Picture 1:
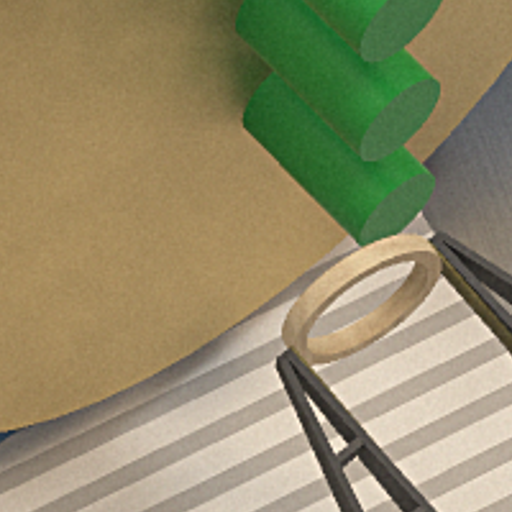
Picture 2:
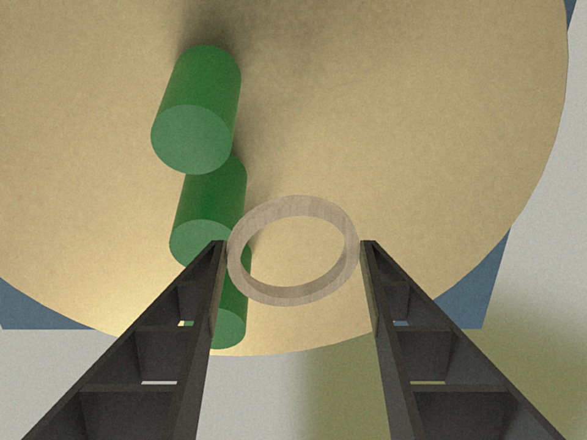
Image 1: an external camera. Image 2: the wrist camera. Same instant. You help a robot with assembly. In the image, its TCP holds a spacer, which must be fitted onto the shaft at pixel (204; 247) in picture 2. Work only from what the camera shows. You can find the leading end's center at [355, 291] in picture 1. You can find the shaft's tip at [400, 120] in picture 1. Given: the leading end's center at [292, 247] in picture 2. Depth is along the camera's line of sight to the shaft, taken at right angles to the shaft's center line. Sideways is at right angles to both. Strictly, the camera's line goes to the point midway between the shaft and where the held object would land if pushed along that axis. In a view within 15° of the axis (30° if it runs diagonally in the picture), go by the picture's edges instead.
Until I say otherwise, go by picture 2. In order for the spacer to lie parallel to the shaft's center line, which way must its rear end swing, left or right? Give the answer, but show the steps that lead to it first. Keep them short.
Leading end at [292, 247]
10 mm back along its center line: [298, 273]
If it were straight, that would be at [291, 273]
The difference has a component of 5.9 px right
At about 3.92 px/mm, that's 5.9 / 3.92 = 1.5 mm
Its rear end leans asin(1.5 / 10) = 9° that way, so its leading end points left
=> Left

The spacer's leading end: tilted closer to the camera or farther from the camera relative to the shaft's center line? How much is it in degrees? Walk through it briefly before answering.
Leading end at [292, 247]
10 mm back along its center line: [298, 273]
If it were straight, that would be at [291, 273]
The difference has a component of 0.7 px closer to the camera
At about 2.88 px/mm, that's 0.7 / 2.88 = 0.2 mm
Its rear end leans asin(0.2 / 10) = 1° that way, so its leading end points farther from the camera
=> Farther, 1°

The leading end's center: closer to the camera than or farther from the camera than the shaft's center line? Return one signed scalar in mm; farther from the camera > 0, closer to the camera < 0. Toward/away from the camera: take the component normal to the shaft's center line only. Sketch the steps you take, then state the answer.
Picture 2: leading end at [292, 247], shaft at [204, 247]
Picture 1: leading end at [355, 291], shaft at [400, 120]
Let g be the gap along the axis, d the offset away from picture 2's camera, and s the offset to the right in picture 2
s ≈ 24.8 mm
In picture 2 it looks -3.6 mm out along the axis: 0.67 g + 0.74 d - 0.07 s = -3.6
In picture 1 it looks 17.3 mm out along the axis: 0.93 g - 0.33 d - 0.18 s = 17.3
Solving: g = 17.0 mm, d = -17.9 mm
=> -17.9

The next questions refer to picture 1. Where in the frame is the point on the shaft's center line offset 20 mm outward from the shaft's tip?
[467, 187]

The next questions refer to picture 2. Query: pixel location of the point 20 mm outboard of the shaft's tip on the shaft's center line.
[196, 294]

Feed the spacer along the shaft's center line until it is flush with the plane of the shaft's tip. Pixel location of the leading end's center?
[292, 208]

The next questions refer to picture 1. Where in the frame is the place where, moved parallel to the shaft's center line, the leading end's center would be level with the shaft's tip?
[299, 234]

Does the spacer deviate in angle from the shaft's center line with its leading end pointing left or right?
Right

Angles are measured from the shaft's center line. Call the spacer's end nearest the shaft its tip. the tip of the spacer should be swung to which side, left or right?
left
